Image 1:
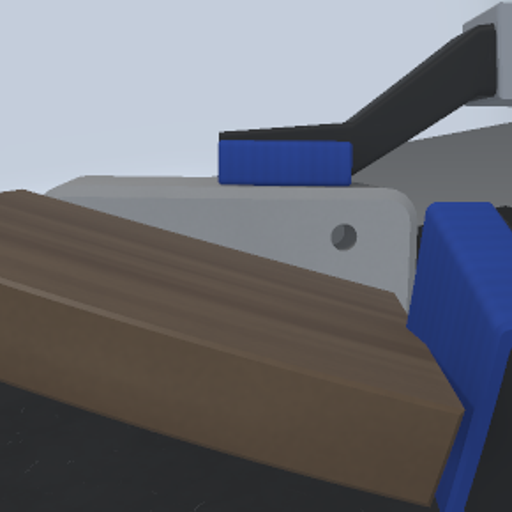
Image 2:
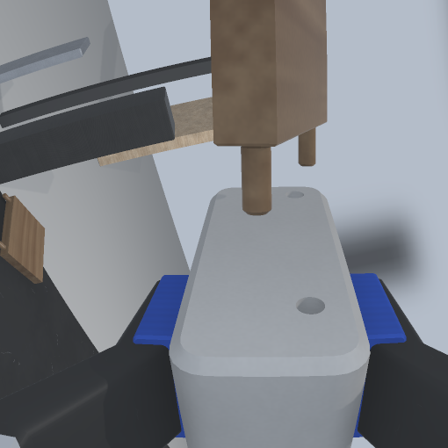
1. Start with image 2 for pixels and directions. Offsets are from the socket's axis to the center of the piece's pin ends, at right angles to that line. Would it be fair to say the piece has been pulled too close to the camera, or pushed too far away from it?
pushed
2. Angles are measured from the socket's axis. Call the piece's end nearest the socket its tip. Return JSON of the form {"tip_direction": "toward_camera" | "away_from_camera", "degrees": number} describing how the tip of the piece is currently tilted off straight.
{"tip_direction": "toward_camera", "degrees": 10}
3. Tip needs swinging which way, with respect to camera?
Away from the camera.
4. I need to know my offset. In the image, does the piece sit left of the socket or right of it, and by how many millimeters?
Left of it, 3 mm
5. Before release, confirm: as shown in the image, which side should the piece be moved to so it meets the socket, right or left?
Right
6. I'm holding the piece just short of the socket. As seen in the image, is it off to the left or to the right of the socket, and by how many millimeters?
To the left, 3 mm
